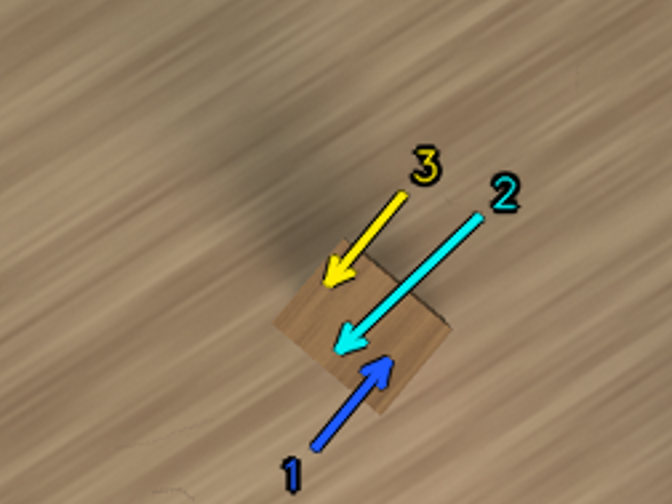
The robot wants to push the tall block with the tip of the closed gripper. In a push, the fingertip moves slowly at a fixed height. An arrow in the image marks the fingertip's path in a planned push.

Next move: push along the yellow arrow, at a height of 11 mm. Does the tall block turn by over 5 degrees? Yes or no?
Yes
